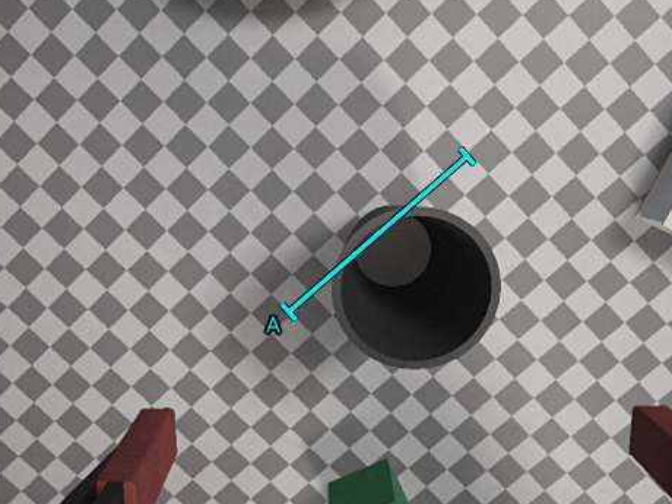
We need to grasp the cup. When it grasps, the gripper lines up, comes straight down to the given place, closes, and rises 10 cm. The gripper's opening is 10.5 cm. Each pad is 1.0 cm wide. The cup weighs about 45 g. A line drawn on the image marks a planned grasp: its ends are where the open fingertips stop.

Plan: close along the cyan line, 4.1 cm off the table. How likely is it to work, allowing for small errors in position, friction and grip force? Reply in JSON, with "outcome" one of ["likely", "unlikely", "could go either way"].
{"outcome": "likely"}
